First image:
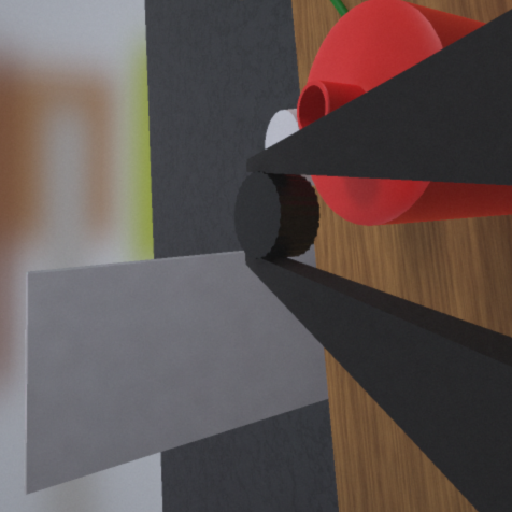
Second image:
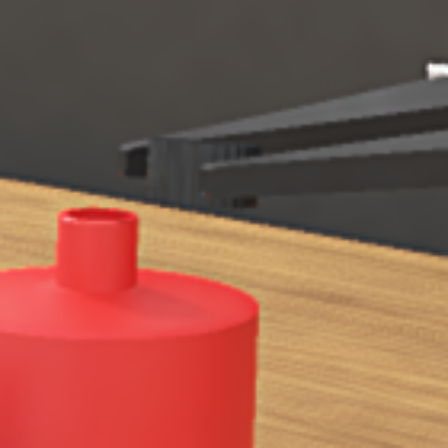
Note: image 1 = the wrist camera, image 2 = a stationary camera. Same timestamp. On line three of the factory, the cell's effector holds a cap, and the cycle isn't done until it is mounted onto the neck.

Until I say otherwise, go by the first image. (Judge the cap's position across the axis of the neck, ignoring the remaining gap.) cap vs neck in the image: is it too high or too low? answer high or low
low
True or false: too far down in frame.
True
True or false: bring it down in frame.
False
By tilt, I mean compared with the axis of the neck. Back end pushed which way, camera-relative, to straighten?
Away from the camera.
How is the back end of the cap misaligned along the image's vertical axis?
Tilted up
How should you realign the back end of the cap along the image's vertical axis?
Tilt it down
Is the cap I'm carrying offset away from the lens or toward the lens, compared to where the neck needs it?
It's offset toward the lens.
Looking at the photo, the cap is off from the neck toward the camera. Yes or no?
Yes
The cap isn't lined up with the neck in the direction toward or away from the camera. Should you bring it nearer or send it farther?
Farther
